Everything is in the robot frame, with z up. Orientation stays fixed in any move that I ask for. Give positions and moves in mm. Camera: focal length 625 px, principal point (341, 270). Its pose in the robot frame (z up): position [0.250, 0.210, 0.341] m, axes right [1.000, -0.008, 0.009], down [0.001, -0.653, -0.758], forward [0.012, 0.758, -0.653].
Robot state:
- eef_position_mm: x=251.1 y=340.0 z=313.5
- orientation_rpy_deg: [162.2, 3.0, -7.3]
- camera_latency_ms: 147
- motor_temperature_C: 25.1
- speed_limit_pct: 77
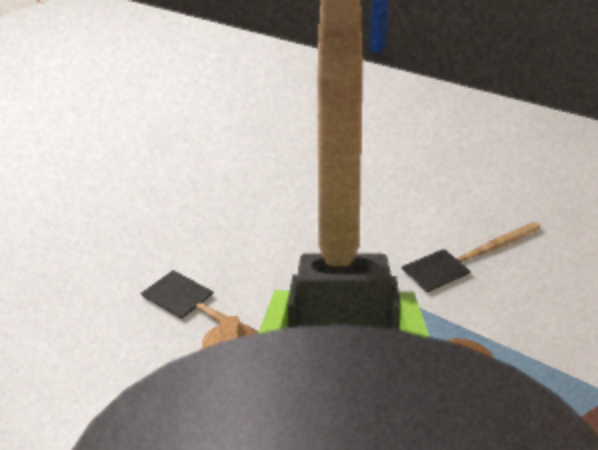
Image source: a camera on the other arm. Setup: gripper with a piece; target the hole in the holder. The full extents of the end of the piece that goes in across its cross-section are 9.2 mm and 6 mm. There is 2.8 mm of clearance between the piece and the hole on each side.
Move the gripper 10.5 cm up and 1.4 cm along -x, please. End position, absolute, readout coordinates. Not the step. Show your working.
Now at x=251.1 y=340.0 z=313.5
Move by x=-14.0 y=0.0 z=105.0
x: 251.1 - 14.0 = 237.1
y: 340.0 + 0.0 = 340.0
z: 313.5 + 105.0 = 418.5
So: x=237.1 y=340.0 z=418.5
